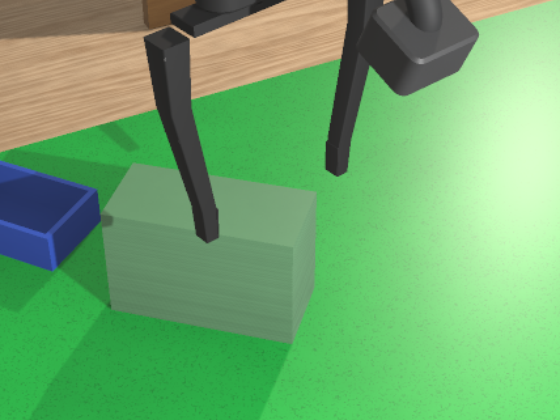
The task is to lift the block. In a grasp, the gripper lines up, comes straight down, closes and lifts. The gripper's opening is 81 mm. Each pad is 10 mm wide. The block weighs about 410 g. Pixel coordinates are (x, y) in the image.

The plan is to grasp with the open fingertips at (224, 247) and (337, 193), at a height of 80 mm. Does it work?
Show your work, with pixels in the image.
Way in: clear.
Between the pads: nothing. They close 7 mm short of it.
Answer: No.
